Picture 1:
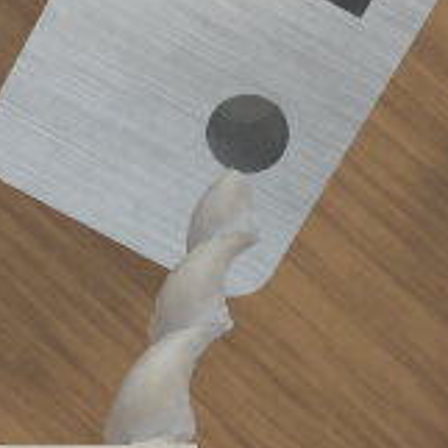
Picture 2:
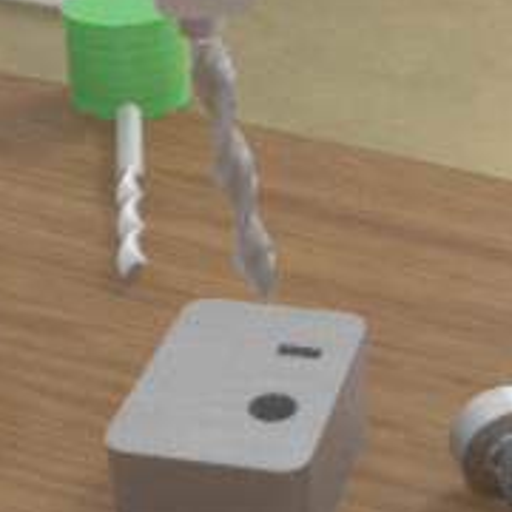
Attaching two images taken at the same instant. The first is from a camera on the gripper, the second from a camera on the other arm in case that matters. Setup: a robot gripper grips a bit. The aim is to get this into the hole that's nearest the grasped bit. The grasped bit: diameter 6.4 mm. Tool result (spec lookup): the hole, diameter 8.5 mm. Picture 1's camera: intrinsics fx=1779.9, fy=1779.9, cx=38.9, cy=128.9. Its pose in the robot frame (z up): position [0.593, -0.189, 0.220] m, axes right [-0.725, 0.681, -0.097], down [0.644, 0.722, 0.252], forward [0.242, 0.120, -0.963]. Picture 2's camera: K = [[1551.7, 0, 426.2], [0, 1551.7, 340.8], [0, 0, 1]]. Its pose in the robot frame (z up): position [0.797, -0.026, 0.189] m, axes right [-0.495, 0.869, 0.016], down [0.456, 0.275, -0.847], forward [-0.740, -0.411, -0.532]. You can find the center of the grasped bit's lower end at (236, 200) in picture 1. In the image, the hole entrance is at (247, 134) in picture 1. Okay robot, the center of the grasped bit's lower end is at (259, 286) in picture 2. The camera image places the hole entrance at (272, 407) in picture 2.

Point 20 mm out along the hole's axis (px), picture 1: (250, 189)
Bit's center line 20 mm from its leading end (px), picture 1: (197, 302)
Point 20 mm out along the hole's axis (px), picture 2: (268, 304)
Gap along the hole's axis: 24 mm
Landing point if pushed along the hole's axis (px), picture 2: (265, 408)
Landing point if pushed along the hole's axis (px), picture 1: (234, 134)
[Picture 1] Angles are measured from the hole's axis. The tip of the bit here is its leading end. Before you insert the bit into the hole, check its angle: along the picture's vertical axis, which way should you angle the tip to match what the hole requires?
Down
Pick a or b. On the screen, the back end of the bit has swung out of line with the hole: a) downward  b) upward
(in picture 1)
a
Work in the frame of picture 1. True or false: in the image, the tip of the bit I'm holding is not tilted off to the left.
True
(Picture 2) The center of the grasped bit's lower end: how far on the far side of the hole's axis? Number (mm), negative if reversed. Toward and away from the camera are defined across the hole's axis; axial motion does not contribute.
0
